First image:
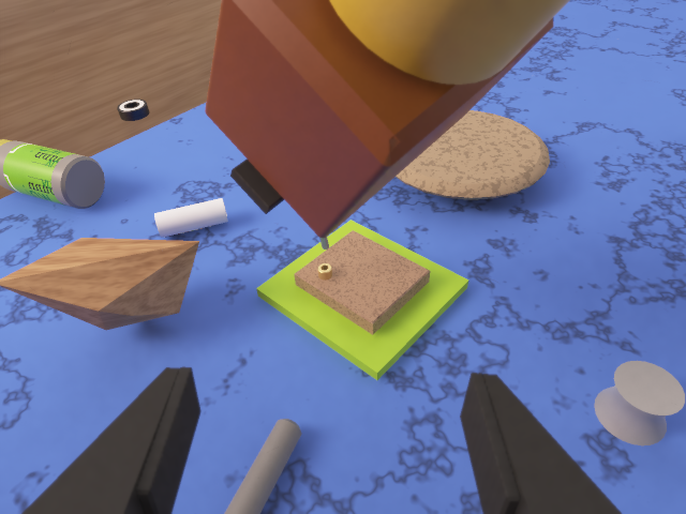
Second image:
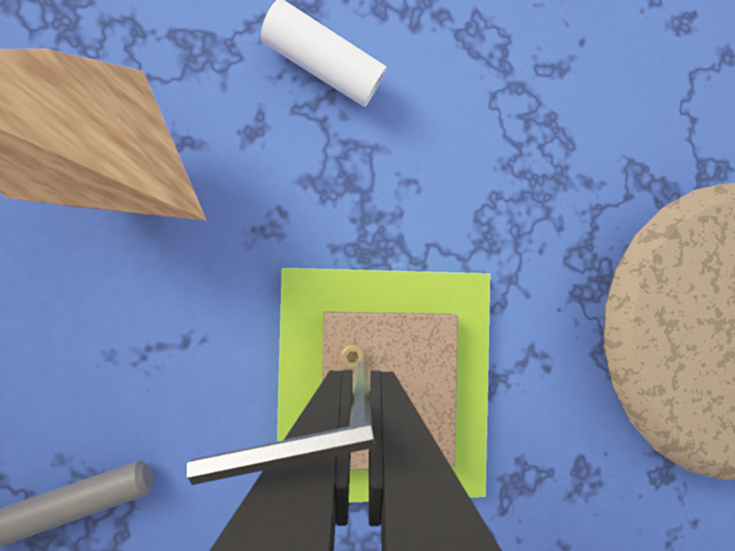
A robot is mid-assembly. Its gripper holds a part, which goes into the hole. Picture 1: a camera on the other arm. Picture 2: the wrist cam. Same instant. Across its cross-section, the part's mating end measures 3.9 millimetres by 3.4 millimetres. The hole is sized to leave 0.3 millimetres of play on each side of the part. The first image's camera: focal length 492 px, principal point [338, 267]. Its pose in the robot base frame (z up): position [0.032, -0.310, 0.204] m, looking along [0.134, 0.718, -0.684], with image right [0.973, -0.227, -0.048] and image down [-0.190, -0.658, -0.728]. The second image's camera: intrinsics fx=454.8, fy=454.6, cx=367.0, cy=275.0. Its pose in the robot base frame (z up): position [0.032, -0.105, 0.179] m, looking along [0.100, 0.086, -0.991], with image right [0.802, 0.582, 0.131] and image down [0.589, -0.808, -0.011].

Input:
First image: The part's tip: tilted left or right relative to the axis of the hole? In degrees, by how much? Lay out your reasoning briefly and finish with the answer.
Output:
Tip at [325, 247]
10 mm back along its center line: [322, 233]
If it were straight, that would be at [324, 232]
The difference has a component of 2.3 px left
At about 1.96 px/mm, that's 2.3 / 1.96 = 1.2 mm
Its tail end leans asin(1.2 / 10) = 7° that way, so its tip points right
Answer: Right, 7°
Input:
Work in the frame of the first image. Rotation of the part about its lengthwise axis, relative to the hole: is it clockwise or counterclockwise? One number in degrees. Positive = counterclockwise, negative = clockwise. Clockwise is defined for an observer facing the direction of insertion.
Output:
12
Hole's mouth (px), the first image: [324, 267]
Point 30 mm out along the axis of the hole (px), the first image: [320, 224]
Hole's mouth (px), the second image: [352, 356]
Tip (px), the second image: [361, 366]
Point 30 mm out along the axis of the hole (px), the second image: [363, 374]
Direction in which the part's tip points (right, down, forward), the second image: [-0.01, 0.05, 1.00]
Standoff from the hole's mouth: 13.8 mm
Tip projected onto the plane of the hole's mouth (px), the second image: [357, 358]
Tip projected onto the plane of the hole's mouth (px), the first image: [327, 266]
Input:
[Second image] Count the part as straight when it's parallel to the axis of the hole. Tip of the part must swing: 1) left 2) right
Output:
1
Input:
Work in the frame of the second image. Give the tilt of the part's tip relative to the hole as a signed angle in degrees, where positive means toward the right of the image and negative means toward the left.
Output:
+7°
